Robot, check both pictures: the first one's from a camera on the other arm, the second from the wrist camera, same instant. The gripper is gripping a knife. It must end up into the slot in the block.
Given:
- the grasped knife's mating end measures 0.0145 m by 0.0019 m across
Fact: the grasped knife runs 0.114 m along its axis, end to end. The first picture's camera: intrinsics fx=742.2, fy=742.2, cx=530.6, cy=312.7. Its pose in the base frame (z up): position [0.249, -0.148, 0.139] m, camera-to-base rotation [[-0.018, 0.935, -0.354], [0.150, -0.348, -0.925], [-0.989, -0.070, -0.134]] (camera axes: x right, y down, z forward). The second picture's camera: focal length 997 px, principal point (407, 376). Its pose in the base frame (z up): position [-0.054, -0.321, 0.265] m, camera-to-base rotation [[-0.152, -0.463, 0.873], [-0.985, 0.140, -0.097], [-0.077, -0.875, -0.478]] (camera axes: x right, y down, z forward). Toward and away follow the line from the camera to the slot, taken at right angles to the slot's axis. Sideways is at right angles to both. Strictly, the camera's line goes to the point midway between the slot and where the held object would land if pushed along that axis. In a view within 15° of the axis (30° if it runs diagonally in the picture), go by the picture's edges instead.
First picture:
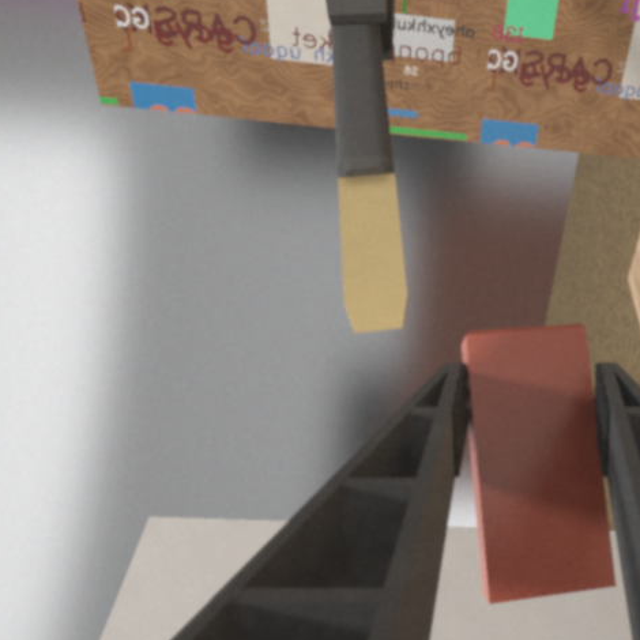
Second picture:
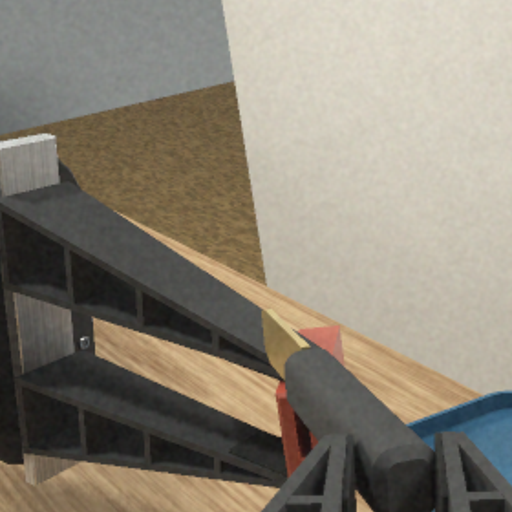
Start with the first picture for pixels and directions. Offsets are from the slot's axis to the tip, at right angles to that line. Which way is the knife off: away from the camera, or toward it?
toward

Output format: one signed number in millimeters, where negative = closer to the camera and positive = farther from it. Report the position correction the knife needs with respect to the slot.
8

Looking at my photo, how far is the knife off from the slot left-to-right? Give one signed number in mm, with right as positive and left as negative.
-31 mm

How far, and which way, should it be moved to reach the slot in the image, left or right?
31 mm right

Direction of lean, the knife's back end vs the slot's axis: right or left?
left

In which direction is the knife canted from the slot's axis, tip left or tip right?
right

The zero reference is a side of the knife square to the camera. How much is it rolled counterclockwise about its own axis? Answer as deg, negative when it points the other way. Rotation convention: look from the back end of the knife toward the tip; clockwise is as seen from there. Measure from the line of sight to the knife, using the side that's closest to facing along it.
-4

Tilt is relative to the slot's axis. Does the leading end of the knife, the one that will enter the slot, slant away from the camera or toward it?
toward

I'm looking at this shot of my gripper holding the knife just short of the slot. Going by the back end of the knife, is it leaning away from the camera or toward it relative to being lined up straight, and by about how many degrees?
Away from the camera, 21°

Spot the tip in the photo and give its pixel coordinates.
(378, 329)

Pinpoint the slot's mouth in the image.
(512, 331)

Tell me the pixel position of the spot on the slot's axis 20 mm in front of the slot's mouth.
(504, 252)

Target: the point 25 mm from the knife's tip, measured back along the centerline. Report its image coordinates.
(371, 243)

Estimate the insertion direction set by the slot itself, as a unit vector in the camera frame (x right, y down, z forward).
[0.10, 0.98, -0.19]

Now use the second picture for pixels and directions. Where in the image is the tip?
(264, 329)

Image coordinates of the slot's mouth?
(302, 432)

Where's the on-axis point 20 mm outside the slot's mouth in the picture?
(294, 462)

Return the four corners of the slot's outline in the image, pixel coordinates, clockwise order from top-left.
(292, 406), (305, 404), (313, 457), (300, 459)

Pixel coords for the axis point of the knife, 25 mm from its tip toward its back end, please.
(286, 353)

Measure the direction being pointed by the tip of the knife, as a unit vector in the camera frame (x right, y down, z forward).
[-0.34, -0.28, 0.90]

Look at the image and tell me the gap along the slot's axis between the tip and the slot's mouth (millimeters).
2

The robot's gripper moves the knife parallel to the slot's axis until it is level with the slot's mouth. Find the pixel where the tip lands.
(265, 327)

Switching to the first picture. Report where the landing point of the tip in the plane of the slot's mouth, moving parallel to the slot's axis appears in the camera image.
(378, 337)

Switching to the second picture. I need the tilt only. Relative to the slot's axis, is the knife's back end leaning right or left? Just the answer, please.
right

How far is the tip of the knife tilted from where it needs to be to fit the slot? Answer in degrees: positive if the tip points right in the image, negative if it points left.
-18°
